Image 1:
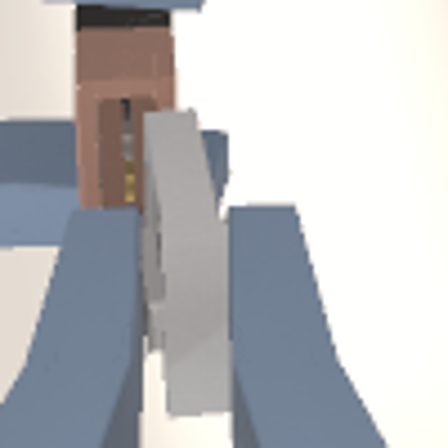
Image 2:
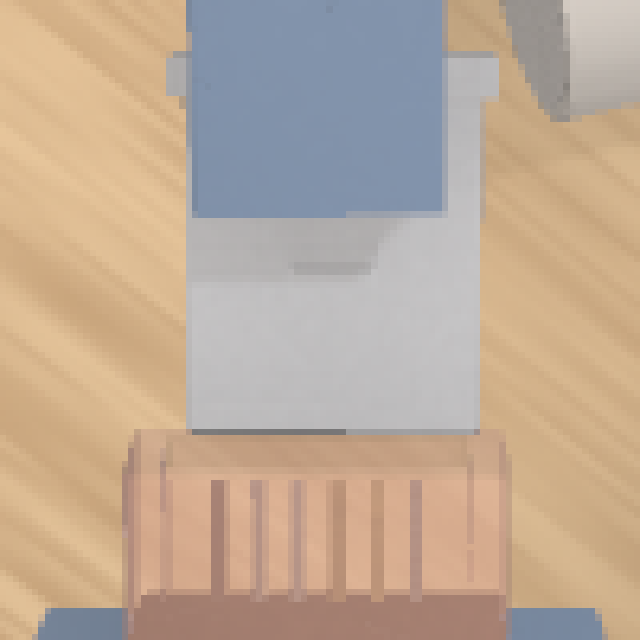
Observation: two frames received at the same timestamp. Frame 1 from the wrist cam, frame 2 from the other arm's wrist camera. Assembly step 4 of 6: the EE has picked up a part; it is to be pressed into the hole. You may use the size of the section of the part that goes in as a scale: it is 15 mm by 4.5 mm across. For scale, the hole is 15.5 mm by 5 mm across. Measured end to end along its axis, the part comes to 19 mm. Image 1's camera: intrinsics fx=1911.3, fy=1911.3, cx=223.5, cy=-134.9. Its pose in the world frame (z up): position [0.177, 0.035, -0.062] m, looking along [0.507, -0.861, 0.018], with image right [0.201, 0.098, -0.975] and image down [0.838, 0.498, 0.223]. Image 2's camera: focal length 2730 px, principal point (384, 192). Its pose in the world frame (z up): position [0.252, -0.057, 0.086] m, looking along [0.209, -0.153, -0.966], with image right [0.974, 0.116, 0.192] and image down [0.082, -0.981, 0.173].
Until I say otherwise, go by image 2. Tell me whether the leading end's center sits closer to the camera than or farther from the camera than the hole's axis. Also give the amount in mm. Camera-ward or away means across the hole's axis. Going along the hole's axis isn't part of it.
4 mm farther

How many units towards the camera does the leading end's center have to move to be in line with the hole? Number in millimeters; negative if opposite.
+4

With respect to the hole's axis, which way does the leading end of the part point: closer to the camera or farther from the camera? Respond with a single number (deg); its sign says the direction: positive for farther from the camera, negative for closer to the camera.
-4

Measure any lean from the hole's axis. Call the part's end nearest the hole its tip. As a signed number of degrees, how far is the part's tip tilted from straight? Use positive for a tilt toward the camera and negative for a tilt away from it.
+4°
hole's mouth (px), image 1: (129, 178)
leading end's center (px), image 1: (171, 185)
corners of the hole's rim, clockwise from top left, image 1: (95, 99), (156, 96), (162, 254), (103, 256)
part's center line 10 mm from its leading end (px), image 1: (184, 254)
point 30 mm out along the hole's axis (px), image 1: (134, 414)
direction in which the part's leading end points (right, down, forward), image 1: [-0.13, -0.40, 0.91]
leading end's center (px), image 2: (333, 426)
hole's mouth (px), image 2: (317, 452)
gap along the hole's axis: 0 mm
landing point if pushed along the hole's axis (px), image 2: (333, 432)
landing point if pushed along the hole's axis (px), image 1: (171, 183)
